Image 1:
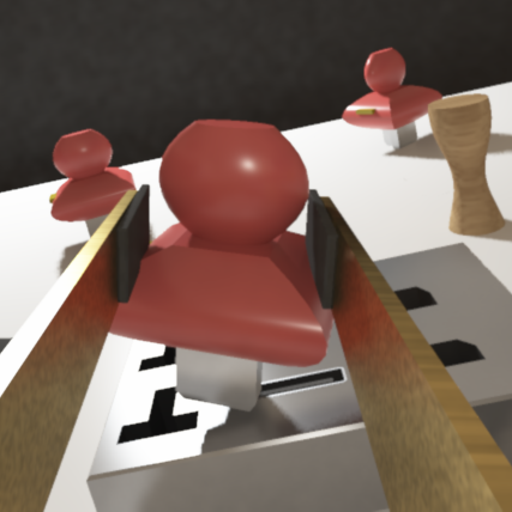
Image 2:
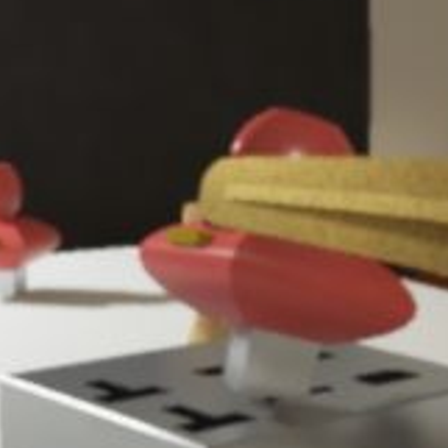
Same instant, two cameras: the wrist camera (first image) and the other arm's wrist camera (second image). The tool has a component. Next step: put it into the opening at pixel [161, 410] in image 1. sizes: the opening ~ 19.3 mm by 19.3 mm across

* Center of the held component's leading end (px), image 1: (225, 385)
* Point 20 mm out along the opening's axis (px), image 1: (140, 338)
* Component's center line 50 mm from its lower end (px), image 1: (232, 187)
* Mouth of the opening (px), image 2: (197, 416)
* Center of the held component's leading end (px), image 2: (251, 391)
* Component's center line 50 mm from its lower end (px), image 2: (295, 178)
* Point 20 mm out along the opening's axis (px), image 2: (199, 327)
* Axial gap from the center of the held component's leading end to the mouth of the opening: 3.2 mm
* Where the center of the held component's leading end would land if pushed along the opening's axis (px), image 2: (251, 404)
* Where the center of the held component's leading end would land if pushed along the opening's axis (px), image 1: (228, 397)

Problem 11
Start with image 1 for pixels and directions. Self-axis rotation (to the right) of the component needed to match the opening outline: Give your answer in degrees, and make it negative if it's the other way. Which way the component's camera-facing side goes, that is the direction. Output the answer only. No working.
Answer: 14

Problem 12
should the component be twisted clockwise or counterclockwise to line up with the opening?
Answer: counterclockwise

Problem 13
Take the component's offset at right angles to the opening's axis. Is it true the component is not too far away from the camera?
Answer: Yes

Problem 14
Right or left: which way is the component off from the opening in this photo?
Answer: It's off to the right.

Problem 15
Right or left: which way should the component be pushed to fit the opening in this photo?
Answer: It should be pushed to the left.

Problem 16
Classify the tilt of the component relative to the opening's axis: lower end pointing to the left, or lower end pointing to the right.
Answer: Left

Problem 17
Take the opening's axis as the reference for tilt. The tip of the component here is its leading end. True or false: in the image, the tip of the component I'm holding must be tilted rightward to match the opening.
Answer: True

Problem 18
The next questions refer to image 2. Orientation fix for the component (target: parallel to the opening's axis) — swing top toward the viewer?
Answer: Yes

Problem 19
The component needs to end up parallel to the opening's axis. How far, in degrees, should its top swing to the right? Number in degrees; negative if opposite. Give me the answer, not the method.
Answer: -11

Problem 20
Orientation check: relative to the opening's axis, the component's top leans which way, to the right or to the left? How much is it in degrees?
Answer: Right, 11 deg

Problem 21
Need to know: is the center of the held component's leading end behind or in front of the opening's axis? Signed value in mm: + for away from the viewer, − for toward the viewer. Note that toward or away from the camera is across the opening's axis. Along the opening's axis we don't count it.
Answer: 11.6

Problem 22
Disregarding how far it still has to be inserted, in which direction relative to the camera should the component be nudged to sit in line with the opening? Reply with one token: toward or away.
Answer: toward
